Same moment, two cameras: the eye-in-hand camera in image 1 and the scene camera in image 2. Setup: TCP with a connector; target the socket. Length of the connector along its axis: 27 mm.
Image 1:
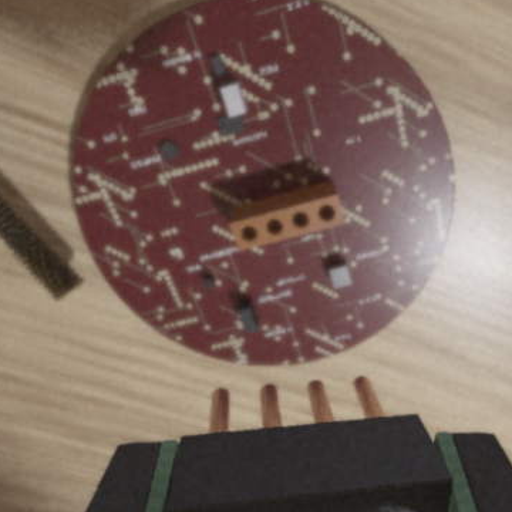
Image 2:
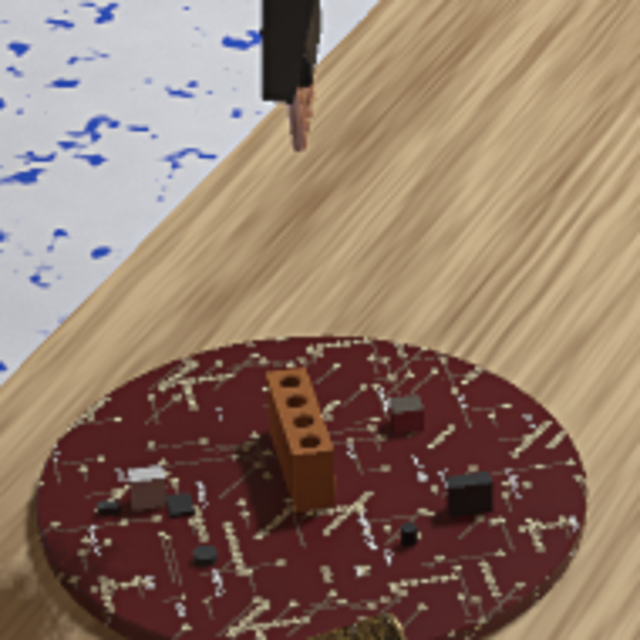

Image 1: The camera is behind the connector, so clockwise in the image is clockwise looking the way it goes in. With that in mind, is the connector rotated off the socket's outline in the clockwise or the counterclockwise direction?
It's rotated off in the clockwise direction.
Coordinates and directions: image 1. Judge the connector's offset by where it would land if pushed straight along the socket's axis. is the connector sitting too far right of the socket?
yes
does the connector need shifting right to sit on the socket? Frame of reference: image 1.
no
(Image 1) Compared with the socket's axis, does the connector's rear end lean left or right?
Right
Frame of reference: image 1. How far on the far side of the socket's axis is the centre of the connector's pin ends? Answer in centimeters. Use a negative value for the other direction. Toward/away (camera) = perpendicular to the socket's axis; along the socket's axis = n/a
0.4
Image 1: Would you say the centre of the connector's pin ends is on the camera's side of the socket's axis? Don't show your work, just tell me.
No
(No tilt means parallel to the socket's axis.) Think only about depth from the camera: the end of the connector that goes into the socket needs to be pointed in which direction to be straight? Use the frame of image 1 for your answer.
Toward the camera
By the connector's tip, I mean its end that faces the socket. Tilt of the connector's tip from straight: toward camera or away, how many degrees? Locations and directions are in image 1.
Away, 5°
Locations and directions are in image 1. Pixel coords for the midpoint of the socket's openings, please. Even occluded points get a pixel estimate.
[287, 223]
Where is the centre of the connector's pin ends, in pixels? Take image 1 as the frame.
[292, 389]
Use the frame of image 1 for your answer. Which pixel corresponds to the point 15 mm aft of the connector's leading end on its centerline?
[302, 450]
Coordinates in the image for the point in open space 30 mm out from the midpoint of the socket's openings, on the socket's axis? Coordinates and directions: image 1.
[286, 266]
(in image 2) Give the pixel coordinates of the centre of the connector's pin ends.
[304, 123]
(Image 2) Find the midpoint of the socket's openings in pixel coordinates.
[299, 410]
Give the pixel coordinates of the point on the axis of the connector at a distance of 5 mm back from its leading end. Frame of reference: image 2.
[301, 101]
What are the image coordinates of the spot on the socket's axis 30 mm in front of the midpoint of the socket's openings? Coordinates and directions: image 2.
[293, 295]
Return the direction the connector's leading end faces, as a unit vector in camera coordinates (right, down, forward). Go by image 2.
[0.07, 0.80, 0.59]
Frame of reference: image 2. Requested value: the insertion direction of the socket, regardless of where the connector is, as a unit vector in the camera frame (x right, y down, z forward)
[-0.02, 0.75, 0.67]
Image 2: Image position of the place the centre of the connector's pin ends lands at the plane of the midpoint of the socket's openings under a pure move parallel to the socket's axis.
[316, 408]
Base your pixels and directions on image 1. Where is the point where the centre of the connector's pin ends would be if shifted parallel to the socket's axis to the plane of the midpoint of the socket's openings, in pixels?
[290, 235]
